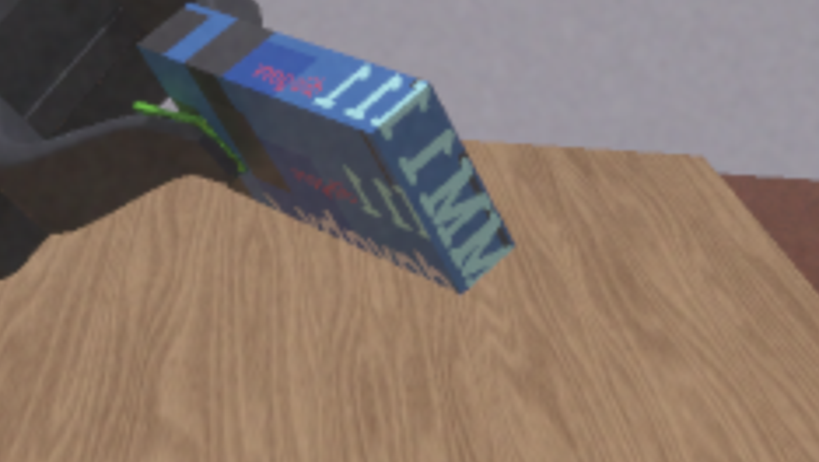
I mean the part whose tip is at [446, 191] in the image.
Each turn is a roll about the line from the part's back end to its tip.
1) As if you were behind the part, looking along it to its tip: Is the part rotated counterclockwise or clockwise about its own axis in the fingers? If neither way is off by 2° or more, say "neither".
Counterclockwise
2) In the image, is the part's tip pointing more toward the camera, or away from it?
Toward
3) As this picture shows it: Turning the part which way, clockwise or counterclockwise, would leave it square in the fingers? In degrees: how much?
8.9° counterclockwise
